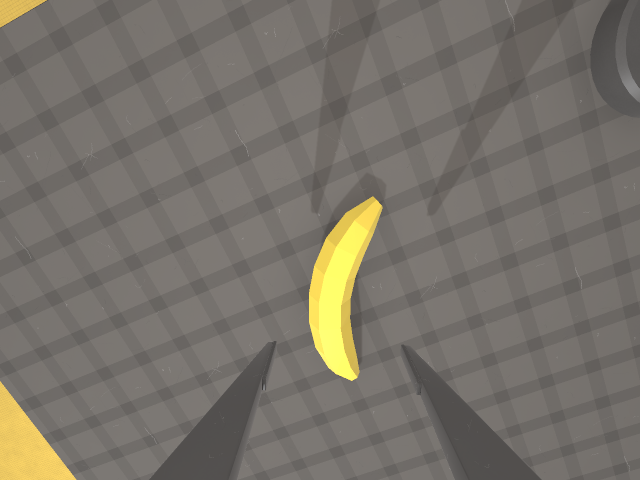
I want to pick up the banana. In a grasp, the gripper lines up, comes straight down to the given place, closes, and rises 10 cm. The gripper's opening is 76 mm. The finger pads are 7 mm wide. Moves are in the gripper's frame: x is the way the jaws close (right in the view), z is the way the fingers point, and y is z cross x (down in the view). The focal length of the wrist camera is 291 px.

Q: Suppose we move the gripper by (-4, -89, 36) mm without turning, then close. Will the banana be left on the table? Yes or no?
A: Yes

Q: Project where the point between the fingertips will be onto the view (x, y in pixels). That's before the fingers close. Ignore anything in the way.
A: (334, 197)
